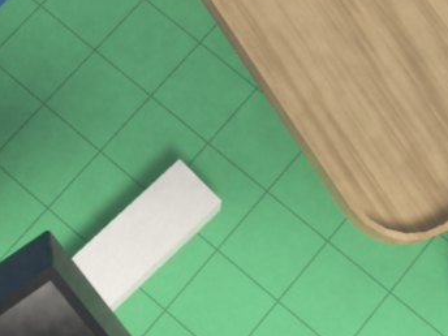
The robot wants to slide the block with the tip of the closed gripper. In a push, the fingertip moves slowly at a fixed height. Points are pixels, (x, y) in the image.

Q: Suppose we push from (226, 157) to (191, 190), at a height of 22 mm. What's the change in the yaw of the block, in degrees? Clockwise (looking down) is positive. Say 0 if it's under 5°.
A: 0
